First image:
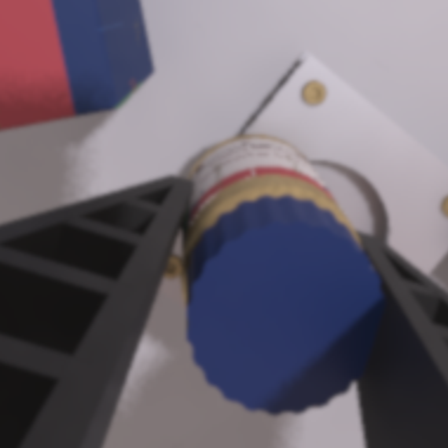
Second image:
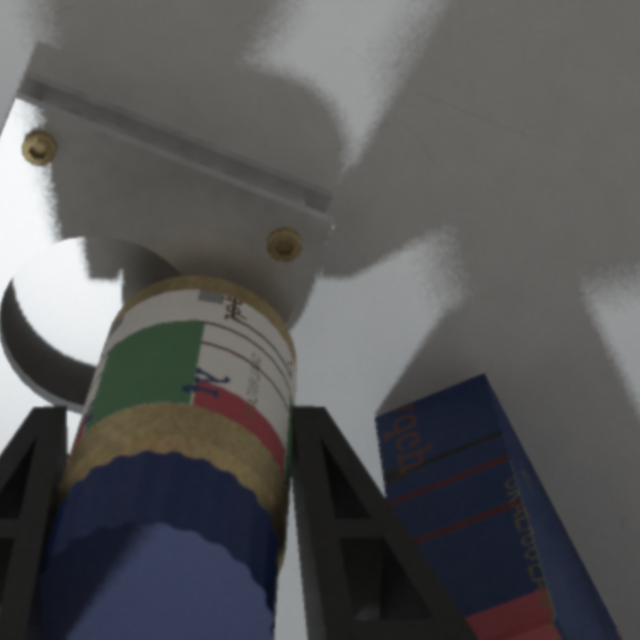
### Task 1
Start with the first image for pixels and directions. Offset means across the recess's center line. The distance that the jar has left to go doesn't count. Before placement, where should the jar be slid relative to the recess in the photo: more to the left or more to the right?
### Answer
It should be slid more to the right.

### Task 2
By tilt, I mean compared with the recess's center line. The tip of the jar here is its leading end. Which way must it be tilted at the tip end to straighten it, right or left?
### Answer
right

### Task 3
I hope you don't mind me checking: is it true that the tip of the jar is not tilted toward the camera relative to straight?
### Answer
No

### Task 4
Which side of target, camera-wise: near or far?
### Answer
Near.

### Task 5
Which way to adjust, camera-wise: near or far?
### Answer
Far.
